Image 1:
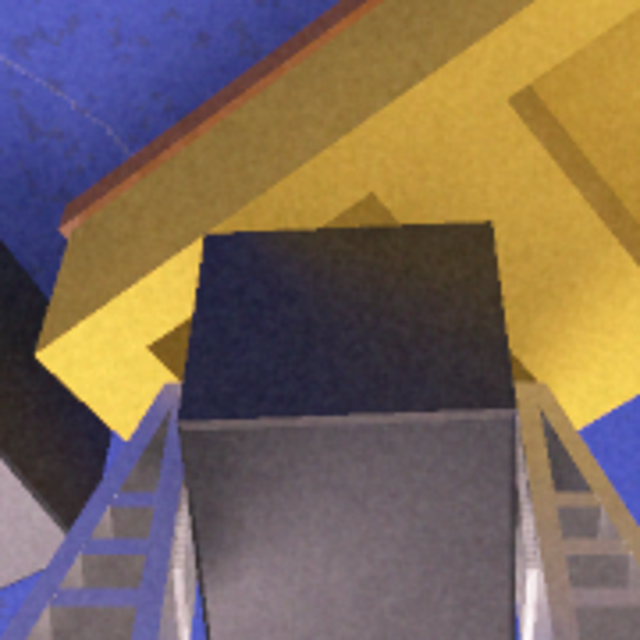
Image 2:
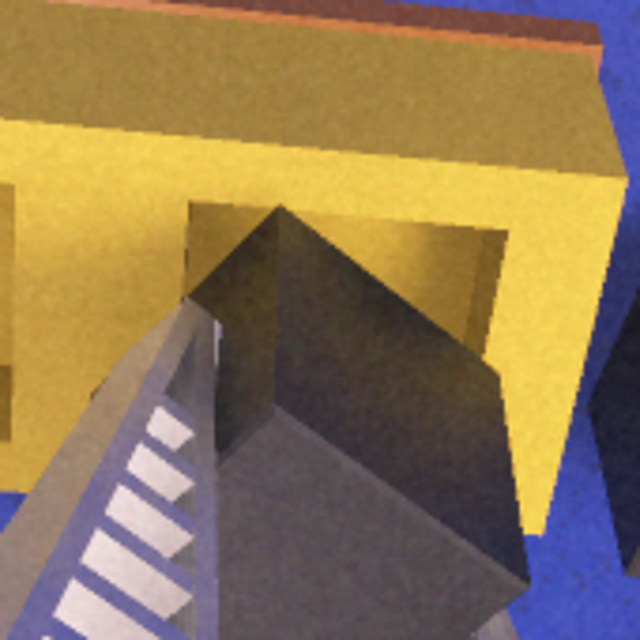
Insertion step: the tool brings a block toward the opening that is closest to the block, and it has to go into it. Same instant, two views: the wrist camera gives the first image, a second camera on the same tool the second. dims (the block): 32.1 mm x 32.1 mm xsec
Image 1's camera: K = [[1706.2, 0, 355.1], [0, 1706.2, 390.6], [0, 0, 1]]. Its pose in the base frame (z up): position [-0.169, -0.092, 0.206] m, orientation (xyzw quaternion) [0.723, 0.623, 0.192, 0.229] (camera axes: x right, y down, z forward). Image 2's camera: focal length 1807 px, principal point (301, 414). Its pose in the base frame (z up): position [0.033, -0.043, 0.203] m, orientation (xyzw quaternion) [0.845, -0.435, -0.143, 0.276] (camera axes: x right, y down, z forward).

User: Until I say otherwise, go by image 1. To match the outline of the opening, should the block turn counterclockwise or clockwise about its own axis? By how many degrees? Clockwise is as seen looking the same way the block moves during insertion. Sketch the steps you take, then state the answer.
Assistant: Across its leading end, its midline runs from (223, 349) to (487, 339)
Matched to the opening, that would run from (254, 410) to (461, 274)
So it's rolled about 35° clockwise
Answer: 35 degrees counterclockwise
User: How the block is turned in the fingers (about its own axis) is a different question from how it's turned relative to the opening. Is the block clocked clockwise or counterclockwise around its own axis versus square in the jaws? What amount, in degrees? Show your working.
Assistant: Across its leading end, its midline runs from (223, 349) to (487, 339)
Square in the fingers, that would run from (223, 344) to (487, 344)
So it's rolled about 3° counterclockwise
Answer: 3 degrees counterclockwise
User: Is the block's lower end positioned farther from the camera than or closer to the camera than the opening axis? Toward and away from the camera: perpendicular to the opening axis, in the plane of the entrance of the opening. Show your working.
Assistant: Image 1: leading end at (355, 344), opening at (346, 369)
Image 2: leading end at (294, 379), opening at (331, 348)
Let g be the gap along the axis, d the offset away from image 1's camera, and s the offset to the right in image 1
s ≈ 0.9 mm
In image 1 it looks -2.9 mm out along the axis: 0.56 g + 0.83 d = -2.9
In image 2 it looks 3.4 mm out along the axis: 0.56 g - 0.57 d - 0.6 s = 3.4
Solving: g = 2.1 mm, d = -4.9 mm
Answer: closer
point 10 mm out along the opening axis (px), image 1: (345, 417)
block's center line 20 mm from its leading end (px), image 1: (354, 447)
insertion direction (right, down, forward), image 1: [0.01, -0.57, 0.82]
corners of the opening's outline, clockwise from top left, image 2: (189, 200), (509, 230), (459, 480), (168, 455)
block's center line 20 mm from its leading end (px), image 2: (292, 491)
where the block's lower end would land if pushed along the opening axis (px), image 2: (294, 368)
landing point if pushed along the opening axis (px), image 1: (355, 334)
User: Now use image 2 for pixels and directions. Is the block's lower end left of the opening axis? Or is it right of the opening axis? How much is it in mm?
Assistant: 4.2 mm left
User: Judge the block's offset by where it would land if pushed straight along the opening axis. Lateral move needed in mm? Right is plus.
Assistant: 4.2 mm
